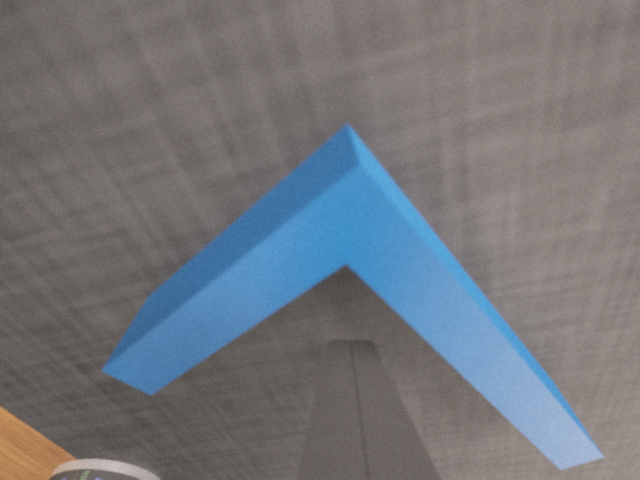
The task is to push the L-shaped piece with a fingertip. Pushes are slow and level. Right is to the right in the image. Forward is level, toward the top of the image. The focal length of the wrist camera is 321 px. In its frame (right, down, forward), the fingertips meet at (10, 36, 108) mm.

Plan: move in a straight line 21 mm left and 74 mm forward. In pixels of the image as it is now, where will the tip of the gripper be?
(265, 118)

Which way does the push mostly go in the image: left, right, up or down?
up

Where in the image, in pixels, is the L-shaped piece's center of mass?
(397, 317)

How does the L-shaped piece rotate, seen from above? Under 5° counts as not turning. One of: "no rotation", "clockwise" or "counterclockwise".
clockwise

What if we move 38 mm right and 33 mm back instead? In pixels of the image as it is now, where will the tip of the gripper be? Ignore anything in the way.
(442, 403)

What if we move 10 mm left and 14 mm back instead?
(319, 374)

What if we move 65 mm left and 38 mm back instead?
(181, 412)
